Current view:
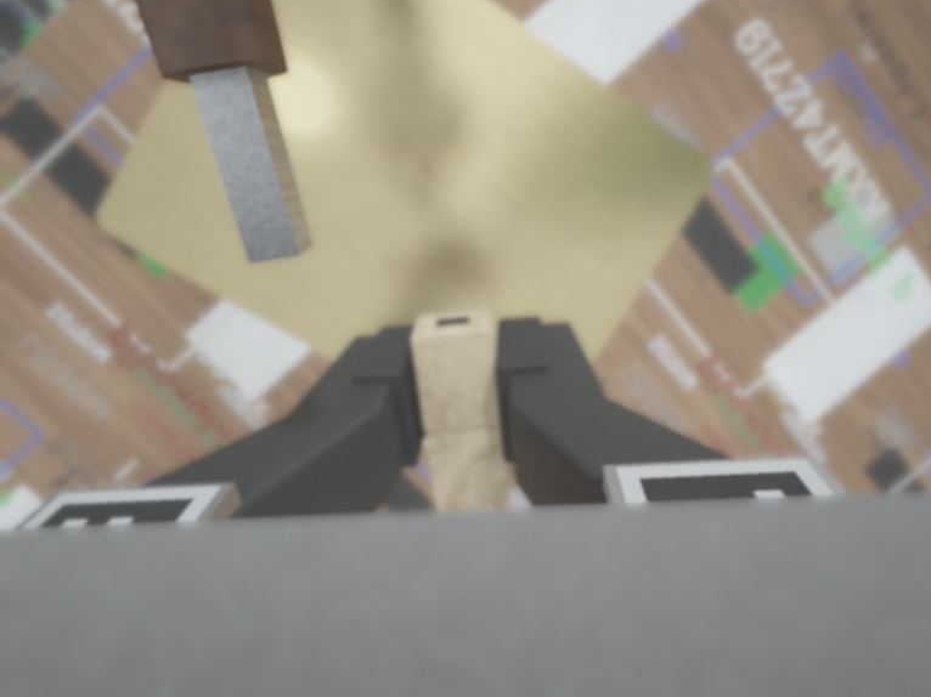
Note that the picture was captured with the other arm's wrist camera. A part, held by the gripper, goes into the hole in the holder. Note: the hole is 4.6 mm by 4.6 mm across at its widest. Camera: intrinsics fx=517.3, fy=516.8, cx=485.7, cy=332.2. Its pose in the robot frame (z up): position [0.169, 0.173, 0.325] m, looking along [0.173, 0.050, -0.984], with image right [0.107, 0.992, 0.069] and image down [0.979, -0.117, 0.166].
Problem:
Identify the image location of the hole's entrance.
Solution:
(452, 321)
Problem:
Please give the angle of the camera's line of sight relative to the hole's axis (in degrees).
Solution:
75
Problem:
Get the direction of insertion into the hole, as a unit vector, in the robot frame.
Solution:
[0.99, 0.00, -0.11]
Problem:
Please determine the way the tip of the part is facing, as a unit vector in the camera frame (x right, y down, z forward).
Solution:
[0.15, 0.93, 0.35]
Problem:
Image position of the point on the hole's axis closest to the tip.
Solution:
(439, 216)
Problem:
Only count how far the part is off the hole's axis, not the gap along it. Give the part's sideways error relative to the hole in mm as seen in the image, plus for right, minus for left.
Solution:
-16.4 mm
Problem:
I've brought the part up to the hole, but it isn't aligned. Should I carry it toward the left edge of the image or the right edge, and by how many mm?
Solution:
The right edge, 16.4 mm
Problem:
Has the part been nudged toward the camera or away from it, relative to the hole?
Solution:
Toward it
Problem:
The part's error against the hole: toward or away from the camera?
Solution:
Toward
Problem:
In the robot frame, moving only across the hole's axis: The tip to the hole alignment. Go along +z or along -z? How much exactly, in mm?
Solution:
29.5 mm -z
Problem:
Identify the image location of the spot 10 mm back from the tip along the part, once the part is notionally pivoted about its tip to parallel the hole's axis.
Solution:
(255, 125)
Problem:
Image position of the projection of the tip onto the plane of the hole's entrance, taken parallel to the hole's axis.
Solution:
(317, 421)
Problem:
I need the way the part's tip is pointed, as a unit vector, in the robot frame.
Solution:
[0.98, 0.06, -0.18]
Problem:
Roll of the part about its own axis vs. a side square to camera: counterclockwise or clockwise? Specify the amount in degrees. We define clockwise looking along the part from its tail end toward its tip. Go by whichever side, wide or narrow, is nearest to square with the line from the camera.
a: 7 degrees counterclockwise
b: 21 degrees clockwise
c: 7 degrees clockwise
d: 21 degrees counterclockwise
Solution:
b
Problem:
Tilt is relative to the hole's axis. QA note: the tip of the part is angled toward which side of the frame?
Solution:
Right
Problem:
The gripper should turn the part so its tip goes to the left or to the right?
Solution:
So the tip goes to the left.
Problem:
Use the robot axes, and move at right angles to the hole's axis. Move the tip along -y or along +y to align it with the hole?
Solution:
+y
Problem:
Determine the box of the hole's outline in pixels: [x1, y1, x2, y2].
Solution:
[436, 315, 468, 327]
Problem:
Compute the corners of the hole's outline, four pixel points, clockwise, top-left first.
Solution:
(437, 318), (468, 315), (468, 323), (436, 327)
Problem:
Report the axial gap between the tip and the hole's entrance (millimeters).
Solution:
15.1
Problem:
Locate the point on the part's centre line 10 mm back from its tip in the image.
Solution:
(244, 125)
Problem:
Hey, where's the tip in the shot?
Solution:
(282, 255)
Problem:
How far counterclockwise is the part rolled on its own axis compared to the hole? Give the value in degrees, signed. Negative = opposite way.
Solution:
-1
